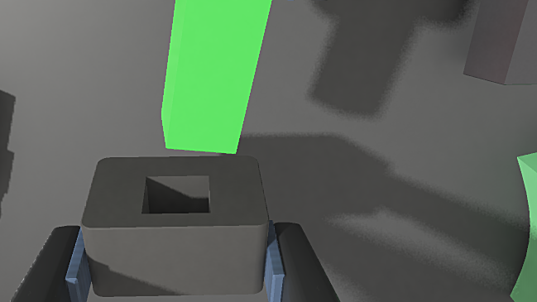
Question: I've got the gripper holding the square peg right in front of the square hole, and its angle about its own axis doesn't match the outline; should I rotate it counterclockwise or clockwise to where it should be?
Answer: Rotate it 6.7° clockwise.
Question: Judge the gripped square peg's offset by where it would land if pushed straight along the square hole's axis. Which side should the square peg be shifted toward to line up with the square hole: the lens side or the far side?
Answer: the far side
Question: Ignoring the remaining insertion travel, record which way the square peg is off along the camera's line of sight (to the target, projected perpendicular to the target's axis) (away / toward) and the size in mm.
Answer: Toward, 3.1 mm
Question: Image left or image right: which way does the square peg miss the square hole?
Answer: Image right
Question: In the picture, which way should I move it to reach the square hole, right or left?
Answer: left
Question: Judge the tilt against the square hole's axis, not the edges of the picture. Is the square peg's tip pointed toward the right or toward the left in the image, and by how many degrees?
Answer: Toward the left, 9.8°
